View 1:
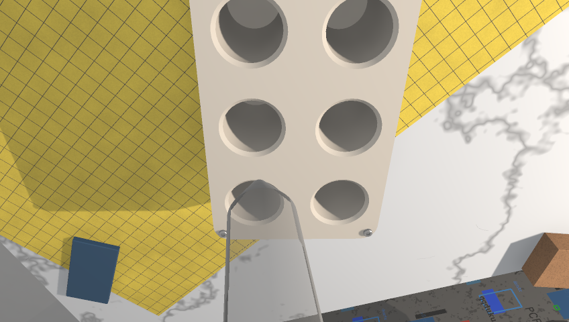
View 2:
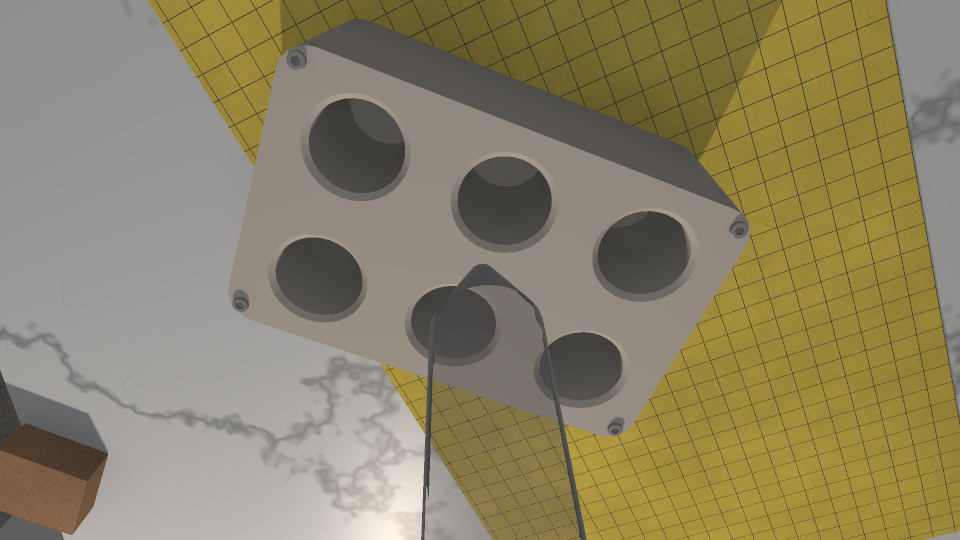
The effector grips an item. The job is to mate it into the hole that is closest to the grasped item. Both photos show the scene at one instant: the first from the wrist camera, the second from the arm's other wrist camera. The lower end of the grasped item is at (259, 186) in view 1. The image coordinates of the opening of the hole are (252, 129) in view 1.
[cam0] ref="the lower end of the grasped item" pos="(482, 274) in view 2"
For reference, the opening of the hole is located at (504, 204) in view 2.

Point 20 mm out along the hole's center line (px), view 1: (250, 150)
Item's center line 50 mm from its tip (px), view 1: (267, 265)
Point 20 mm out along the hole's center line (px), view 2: (503, 229)
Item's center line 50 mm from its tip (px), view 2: (493, 416)
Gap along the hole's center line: 43 mm
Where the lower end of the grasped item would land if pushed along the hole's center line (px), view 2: (488, 212)
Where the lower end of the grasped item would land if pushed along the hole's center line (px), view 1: (261, 135)

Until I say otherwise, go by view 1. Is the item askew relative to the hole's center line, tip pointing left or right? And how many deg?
Left, 3.7°

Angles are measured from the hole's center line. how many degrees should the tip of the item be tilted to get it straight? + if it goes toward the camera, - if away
+7.4°

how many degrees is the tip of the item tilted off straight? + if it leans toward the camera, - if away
-7.4°

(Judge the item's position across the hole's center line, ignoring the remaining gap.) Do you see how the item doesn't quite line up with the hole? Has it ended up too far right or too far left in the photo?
It's ended up too far right.

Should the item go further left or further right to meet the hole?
left

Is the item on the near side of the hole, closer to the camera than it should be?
No

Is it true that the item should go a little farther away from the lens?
No

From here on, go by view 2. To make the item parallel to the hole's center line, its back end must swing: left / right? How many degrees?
Left, 5.5°

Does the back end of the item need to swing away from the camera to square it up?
No

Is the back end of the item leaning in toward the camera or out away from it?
away

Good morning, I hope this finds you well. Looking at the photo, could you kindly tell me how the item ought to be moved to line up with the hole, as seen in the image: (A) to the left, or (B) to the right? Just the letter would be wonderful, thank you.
B
